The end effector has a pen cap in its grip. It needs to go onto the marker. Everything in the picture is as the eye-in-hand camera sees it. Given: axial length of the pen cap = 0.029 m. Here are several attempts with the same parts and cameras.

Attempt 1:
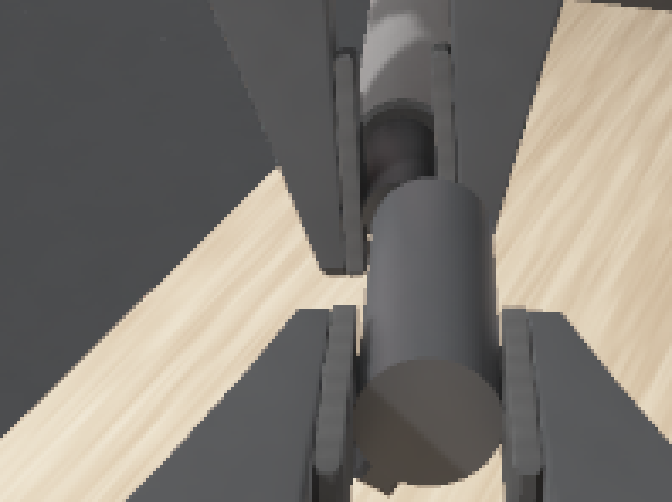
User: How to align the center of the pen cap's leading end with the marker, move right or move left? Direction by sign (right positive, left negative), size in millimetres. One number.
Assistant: -2.9
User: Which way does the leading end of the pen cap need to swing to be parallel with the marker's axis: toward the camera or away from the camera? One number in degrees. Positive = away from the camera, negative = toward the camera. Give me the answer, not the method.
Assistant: 0
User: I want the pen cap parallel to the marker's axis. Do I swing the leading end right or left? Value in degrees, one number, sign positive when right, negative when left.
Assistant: 0
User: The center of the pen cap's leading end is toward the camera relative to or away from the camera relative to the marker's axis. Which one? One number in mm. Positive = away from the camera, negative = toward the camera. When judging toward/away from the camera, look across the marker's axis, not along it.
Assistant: -3.9
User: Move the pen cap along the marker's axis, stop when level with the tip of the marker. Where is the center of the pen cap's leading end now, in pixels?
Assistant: (432, 224)
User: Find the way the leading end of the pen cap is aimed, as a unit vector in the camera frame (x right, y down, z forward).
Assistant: [-0.02, -0.43, 0.90]
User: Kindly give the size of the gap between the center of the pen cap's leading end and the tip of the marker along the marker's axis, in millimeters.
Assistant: 1.4

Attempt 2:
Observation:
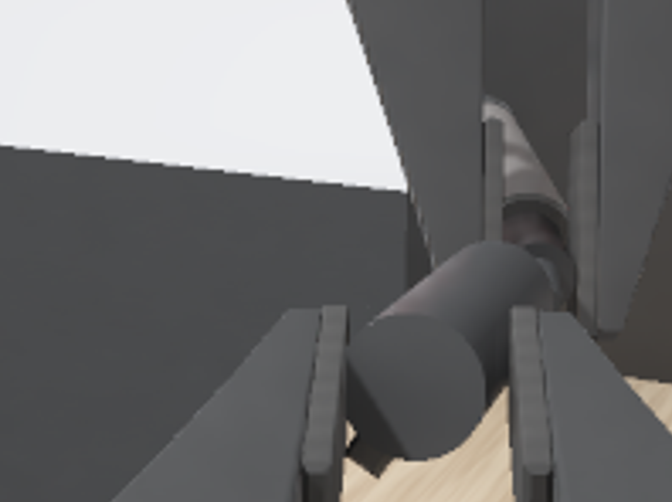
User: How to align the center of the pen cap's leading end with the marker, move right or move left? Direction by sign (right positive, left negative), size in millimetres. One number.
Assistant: 4.6
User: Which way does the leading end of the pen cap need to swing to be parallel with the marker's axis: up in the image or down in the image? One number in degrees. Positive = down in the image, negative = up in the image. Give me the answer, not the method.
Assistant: -1
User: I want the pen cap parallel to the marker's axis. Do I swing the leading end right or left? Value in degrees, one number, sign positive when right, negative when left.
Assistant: -14
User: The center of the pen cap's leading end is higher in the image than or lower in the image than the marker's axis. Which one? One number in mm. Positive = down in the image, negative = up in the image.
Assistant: -0.7
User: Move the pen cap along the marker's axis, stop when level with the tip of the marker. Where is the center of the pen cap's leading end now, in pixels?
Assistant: (494, 295)
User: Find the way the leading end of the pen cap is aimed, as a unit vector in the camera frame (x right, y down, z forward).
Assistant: [0.20, -0.16, 0.97]
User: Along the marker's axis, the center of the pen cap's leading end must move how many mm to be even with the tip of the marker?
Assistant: Unclear from nearly end-on: probably 0 to 8 mm. A side view would settle it.

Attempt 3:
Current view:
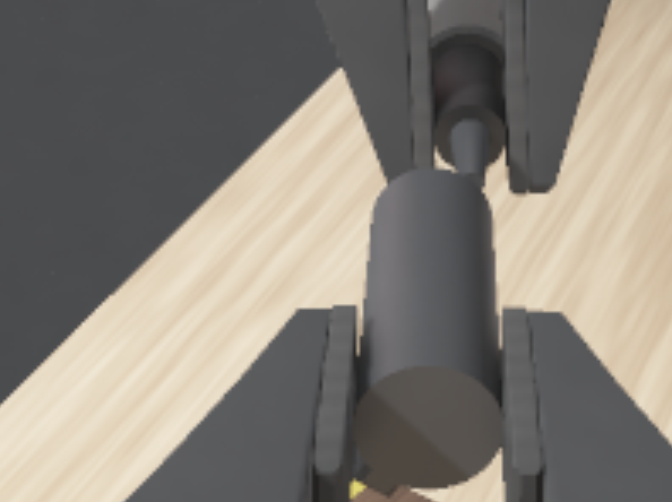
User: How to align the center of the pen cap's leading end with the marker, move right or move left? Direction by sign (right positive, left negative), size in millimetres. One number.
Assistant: 3.3
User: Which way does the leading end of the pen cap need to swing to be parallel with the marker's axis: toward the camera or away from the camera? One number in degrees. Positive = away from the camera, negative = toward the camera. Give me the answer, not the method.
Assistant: 2
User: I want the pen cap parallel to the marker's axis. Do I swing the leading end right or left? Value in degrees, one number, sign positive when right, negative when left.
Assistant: 0
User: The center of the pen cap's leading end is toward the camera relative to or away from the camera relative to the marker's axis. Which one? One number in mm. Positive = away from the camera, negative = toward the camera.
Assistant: 0.6
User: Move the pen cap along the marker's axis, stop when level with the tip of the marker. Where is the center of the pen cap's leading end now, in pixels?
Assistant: (432, 190)
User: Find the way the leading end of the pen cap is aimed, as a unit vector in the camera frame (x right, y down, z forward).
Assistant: [-0.02, -0.48, 0.88]
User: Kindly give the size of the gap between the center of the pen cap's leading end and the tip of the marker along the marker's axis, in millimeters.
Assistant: 5.6

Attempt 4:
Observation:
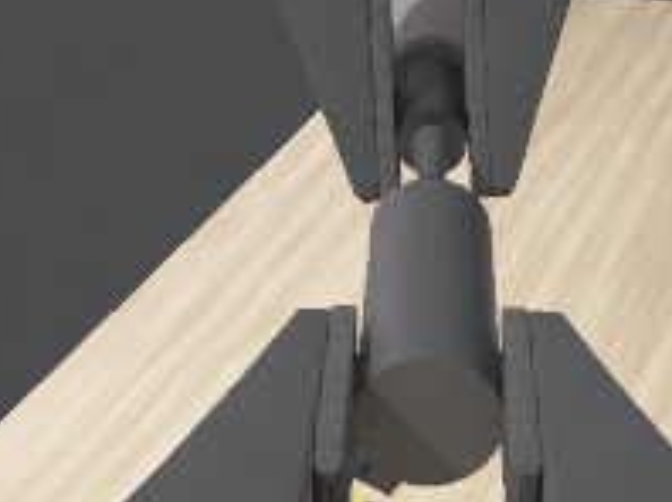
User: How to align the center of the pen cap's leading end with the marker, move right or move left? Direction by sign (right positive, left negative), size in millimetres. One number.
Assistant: 0.0
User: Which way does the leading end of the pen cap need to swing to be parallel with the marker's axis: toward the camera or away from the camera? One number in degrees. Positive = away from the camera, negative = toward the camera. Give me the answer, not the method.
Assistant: 0
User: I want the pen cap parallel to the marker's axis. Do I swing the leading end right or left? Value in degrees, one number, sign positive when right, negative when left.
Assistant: 0
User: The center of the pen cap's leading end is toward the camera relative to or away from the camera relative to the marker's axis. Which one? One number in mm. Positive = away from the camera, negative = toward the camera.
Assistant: 0.0
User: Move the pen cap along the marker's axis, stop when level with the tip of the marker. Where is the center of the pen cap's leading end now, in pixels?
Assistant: (431, 185)
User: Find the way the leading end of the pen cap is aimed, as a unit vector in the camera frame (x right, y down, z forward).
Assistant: [-0.02, -0.43, 0.90]
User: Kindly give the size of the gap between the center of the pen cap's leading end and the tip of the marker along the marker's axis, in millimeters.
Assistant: 9.3

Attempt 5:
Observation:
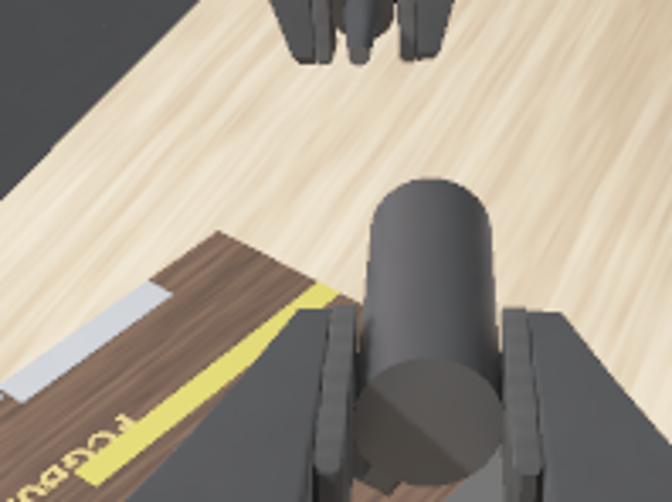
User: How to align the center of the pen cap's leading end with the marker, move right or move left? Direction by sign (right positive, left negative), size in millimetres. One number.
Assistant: -7.1
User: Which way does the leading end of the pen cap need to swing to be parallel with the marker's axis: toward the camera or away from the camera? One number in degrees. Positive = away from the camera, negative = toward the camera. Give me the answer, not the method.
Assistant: -8
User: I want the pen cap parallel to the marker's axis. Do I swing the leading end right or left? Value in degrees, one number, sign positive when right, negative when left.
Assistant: -1
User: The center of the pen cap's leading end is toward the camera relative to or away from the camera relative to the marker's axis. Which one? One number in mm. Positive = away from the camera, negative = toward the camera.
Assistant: 1.3
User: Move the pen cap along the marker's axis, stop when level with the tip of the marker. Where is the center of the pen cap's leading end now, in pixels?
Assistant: (431, 71)
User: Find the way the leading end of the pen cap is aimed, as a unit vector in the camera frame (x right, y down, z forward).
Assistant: [-0.02, -0.43, 0.90]
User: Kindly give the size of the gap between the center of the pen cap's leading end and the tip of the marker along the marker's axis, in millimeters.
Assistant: 27.9

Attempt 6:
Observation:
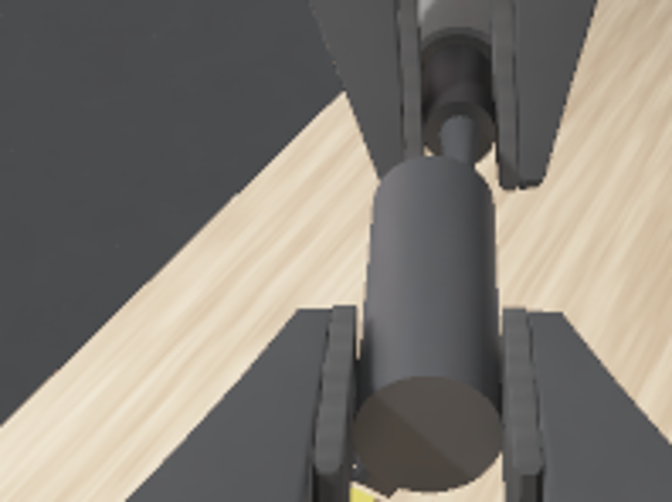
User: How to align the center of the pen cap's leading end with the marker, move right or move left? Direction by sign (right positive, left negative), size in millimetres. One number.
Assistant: 2.3
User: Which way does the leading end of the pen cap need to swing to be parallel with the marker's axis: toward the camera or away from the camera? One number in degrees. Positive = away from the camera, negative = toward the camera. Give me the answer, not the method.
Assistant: 7
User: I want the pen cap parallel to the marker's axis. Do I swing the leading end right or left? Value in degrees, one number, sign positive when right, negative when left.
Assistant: -1
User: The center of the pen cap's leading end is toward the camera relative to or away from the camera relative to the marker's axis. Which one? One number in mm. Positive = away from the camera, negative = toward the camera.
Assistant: -0.9
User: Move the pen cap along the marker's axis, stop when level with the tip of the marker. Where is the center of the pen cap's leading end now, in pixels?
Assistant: (434, 167)
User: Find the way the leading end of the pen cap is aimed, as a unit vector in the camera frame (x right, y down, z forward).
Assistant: [-0.01, -0.53, 0.85]
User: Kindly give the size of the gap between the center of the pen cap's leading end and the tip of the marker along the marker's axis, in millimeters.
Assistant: 8.1

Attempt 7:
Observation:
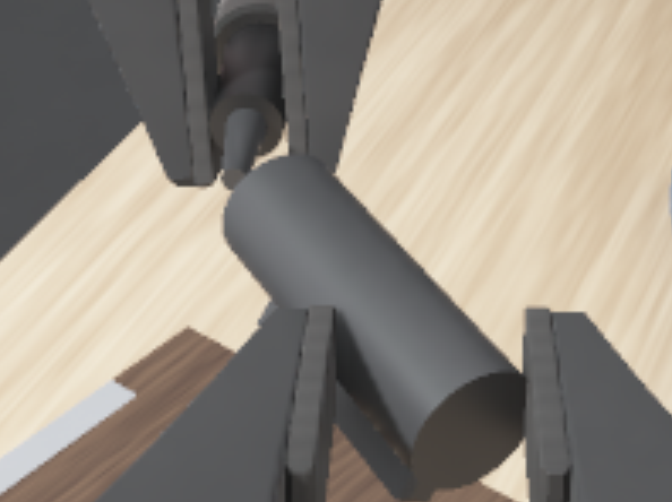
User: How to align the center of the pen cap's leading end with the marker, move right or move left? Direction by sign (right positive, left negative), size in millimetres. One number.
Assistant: -3.9
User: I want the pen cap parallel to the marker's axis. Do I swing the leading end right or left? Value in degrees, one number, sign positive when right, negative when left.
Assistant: 32
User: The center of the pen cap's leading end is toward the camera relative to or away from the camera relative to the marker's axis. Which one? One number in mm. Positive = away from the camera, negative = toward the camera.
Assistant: -2.8
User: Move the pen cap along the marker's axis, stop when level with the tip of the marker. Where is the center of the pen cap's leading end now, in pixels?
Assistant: (286, 160)
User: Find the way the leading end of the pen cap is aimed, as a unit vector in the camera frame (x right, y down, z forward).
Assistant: [-0.54, -0.53, 0.65]
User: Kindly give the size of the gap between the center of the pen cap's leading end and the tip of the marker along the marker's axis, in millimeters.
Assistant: 7.6

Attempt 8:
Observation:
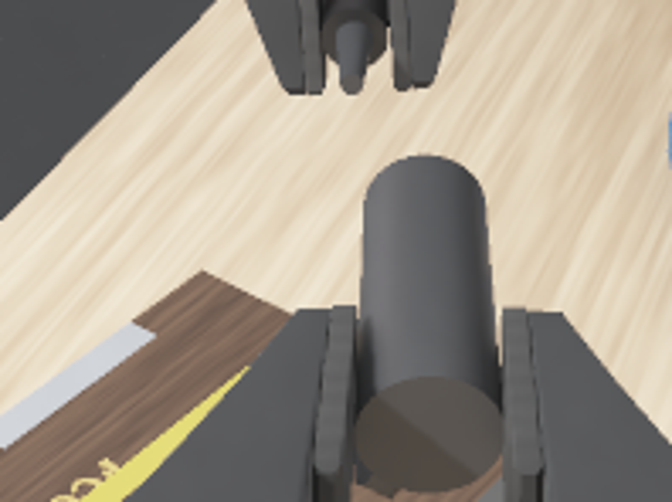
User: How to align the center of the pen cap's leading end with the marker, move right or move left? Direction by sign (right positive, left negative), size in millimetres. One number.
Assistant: -6.5
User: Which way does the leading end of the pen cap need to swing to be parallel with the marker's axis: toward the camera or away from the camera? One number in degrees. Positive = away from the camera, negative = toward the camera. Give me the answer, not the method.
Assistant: 0
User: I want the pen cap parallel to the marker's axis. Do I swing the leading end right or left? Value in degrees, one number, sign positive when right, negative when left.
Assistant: 0
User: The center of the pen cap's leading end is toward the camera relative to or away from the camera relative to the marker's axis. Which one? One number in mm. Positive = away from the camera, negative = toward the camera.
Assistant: 0.2
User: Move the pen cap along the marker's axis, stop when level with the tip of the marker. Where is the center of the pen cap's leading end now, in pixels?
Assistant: (422, 87)
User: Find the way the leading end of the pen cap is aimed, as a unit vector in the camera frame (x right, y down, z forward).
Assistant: [-0.04, -0.54, 0.84]
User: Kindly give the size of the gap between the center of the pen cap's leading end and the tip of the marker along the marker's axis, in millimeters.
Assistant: 20.9
